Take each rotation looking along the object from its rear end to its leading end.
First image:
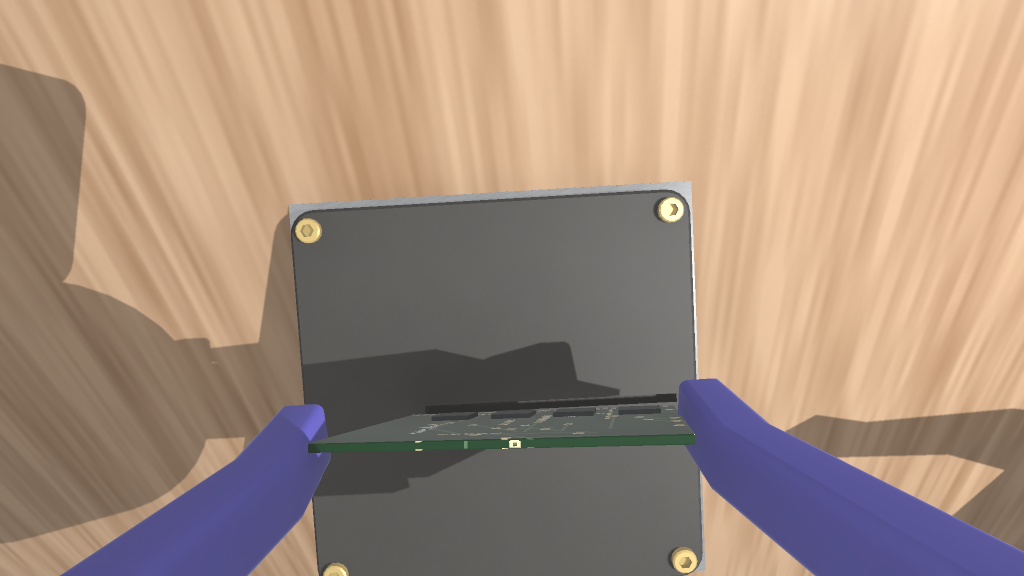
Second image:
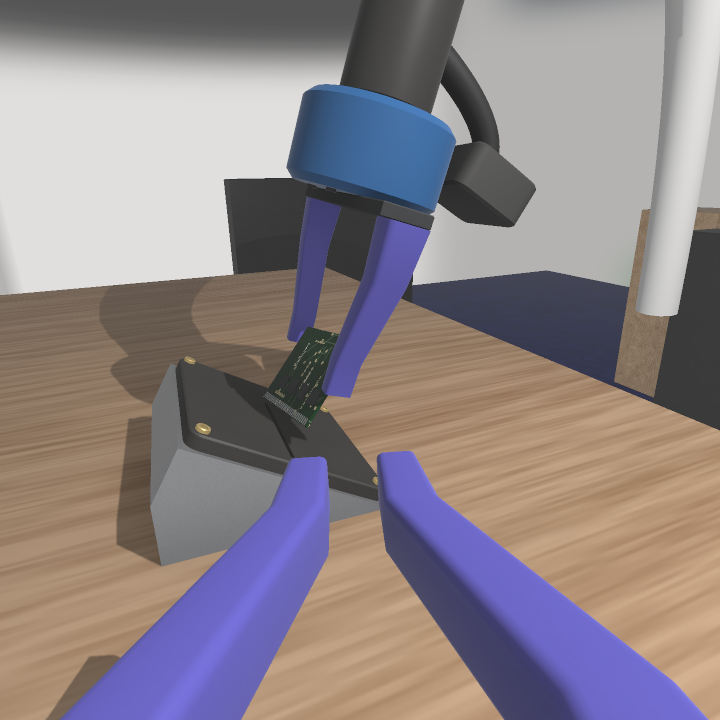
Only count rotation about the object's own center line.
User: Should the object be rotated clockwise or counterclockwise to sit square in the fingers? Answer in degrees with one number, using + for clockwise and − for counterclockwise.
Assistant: -0.5
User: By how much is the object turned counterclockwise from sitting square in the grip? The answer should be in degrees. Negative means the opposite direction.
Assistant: -0.5
